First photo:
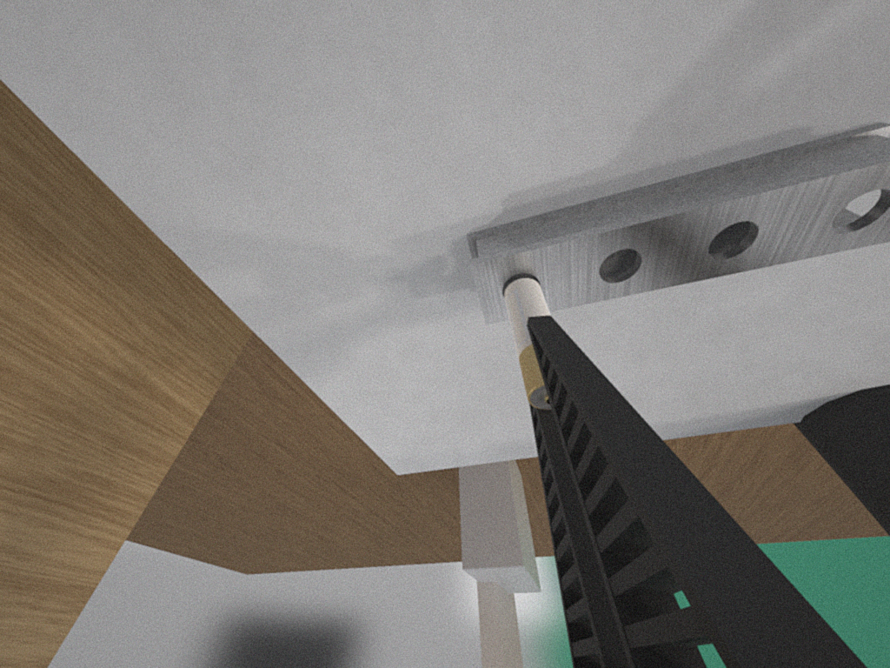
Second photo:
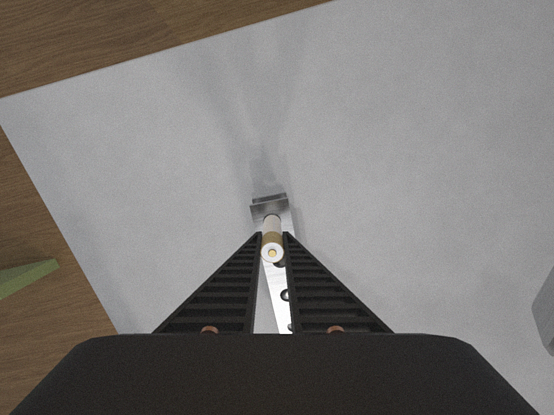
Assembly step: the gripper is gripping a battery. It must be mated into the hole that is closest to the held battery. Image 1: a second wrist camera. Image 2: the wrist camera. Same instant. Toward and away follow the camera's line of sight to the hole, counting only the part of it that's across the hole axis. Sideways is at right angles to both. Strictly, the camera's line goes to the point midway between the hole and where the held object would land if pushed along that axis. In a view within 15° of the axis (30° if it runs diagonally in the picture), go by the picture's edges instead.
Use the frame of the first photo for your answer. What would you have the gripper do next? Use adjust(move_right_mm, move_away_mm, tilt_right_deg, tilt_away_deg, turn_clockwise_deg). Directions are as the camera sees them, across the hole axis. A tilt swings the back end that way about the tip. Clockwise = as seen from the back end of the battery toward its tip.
adjust(-0.1, 0.1, 0, 0, 0)
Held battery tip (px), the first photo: (522, 292)
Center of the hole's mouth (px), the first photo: (521, 289)
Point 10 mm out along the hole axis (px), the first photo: (525, 304)
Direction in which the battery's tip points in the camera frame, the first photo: [0.02, -0.69, 0.72]
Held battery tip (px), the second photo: (272, 222)
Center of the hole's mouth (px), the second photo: (272, 221)
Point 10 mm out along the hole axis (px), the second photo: (272, 226)
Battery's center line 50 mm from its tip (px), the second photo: (272, 252)
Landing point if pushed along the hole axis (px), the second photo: (272, 221)
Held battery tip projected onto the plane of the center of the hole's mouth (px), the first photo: (521, 288)
